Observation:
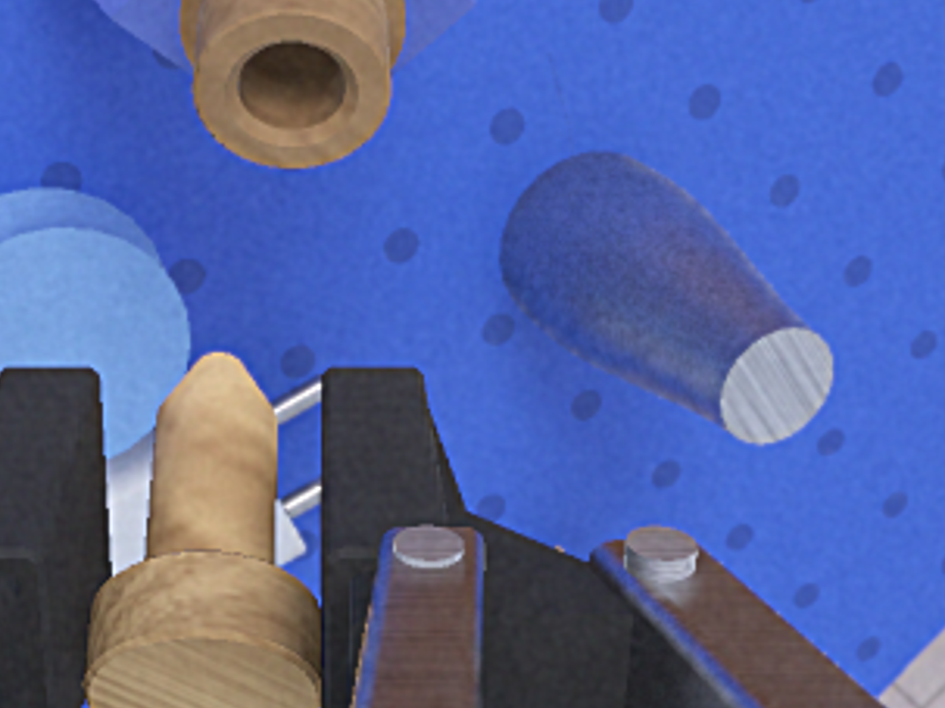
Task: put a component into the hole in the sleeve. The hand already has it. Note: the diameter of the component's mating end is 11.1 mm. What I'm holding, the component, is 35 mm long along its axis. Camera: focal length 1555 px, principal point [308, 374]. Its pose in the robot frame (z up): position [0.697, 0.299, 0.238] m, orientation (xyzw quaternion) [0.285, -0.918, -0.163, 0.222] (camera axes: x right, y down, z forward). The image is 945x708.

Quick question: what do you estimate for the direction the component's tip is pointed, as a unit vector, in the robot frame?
[0.00, -0.46, -0.89]
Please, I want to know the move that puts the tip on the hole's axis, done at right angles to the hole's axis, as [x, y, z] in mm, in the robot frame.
[-0.1, -8.6, 4.6]
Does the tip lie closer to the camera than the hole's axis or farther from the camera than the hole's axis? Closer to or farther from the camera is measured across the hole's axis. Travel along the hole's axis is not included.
farther
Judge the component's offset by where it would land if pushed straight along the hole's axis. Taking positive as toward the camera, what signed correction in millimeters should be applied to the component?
+7.5 mm
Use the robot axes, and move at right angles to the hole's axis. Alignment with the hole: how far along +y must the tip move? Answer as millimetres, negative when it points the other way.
-8.6
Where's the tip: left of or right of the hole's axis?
left
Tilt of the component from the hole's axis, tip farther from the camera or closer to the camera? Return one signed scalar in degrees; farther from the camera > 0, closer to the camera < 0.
0.3
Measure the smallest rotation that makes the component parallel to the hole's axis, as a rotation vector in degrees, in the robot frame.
[0, 0, 0]
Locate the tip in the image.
[219, 369]
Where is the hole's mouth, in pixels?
[291, 94]
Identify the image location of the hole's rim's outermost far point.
[289, 137]
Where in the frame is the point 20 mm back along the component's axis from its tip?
[210, 542]
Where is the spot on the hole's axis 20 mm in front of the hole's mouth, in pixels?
[290, 224]
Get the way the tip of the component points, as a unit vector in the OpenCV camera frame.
[0.00, -0.74, 0.67]
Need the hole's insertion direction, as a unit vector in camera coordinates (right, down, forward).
[0.00, -0.74, 0.67]
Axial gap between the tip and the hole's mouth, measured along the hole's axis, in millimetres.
32.2 mm
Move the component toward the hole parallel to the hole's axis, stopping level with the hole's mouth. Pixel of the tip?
[230, 148]
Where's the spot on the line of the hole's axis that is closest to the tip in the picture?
[289, 316]
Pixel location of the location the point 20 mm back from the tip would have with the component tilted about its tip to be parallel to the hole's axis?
[210, 542]
